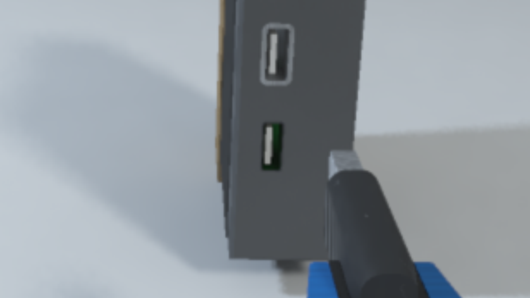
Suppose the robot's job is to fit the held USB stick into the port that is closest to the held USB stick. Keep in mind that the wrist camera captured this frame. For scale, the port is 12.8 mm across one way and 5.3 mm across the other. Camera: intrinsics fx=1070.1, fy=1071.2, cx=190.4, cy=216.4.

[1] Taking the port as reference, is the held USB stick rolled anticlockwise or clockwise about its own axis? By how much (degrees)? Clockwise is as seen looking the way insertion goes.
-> 2 degrees anticlockwise
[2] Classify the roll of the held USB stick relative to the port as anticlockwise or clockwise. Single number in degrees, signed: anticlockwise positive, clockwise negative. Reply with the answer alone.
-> 2
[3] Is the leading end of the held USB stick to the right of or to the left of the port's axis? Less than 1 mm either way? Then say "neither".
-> Right
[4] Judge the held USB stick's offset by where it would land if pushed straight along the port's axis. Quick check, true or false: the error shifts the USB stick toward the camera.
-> False
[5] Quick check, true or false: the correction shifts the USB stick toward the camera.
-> True
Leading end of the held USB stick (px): [341, 183]
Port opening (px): [277, 54]
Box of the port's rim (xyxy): [264, 28, 289, 81]
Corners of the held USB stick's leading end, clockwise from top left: [330, 150], [356, 150], [352, 214], [327, 215]
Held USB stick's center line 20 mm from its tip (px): [357, 230]
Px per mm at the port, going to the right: 4.2
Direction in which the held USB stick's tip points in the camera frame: [0.00, -0.40, 0.92]
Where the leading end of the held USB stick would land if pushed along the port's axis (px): [300, 62]
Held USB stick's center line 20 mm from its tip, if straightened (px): [357, 230]
